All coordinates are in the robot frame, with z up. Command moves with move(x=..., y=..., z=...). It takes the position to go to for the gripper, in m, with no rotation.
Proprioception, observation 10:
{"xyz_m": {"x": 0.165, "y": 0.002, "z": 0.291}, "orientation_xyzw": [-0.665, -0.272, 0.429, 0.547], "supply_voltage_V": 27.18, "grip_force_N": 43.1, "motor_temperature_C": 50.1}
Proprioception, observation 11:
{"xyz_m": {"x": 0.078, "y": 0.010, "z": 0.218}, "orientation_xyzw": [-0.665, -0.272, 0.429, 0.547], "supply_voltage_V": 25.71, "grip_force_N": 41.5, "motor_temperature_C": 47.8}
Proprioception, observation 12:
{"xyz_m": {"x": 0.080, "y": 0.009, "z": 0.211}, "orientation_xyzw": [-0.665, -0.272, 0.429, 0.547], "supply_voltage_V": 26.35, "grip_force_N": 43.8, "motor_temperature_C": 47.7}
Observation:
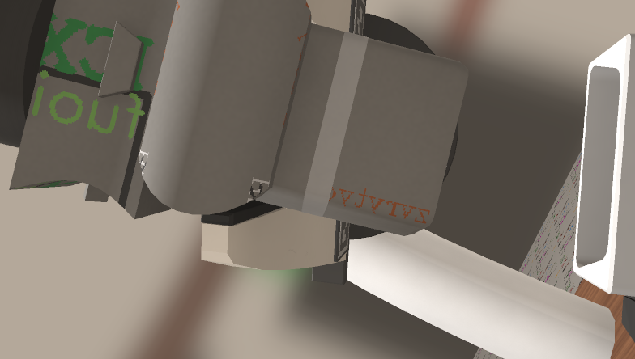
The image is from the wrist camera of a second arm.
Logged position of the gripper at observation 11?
{"x": 0.078, "y": 0.010, "z": 0.218}
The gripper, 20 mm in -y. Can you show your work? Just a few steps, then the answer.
Now at {"x": 0.080, "y": 0.009, "z": 0.211}
Move by {"x": 0.000, "y": -0.020, "z": 0.000}
x: 0.080 + 0.000 = 0.080
y: 0.009 - 0.020 = -0.011
z: 0.211 + 0.000 = 0.211
So: move(x=0.080, y=-0.011, z=0.211)
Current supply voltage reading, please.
26.35 V
